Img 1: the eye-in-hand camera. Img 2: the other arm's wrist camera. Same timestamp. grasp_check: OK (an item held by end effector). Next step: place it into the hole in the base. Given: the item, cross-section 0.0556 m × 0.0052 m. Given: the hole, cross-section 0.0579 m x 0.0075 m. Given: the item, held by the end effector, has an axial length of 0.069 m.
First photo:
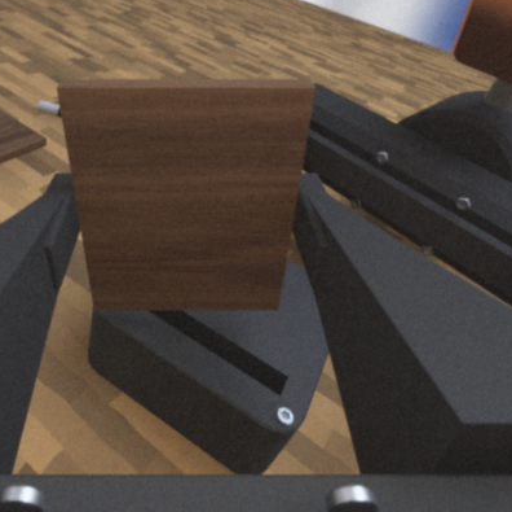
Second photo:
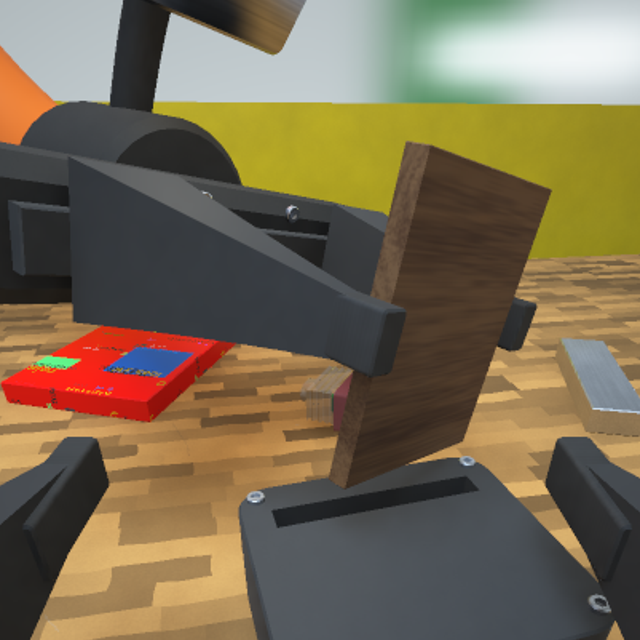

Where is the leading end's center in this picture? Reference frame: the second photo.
[404, 458]
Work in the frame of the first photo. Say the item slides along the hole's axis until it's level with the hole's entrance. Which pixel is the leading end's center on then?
[179, 325]
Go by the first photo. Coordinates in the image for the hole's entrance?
[202, 334]
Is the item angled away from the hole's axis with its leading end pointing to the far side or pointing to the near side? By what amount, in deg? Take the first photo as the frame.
1.0 degrees to the near side
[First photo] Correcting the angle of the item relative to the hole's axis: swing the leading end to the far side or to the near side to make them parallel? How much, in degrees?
1.0 degrees to the far side
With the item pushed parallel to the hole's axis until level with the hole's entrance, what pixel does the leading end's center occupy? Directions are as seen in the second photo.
[400, 491]
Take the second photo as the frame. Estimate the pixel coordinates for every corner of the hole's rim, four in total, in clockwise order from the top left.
[271, 510], [466, 475], [479, 490], [277, 527]
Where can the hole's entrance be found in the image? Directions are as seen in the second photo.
[378, 500]
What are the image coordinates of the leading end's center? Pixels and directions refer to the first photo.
[186, 304]
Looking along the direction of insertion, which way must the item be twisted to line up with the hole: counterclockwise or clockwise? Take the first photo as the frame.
clockwise
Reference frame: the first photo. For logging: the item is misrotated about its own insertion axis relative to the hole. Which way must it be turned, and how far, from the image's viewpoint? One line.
clockwise 30.3 degrees
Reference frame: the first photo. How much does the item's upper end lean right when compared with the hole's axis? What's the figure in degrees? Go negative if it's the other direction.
-12.3
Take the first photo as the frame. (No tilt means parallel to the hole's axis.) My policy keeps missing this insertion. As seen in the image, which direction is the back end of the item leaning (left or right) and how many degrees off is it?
Left, 12.3 degrees
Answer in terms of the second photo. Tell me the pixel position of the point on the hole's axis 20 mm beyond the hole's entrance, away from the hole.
[382, 436]
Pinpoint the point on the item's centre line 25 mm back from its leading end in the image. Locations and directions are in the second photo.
[430, 369]
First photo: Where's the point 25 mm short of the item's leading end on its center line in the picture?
[186, 240]
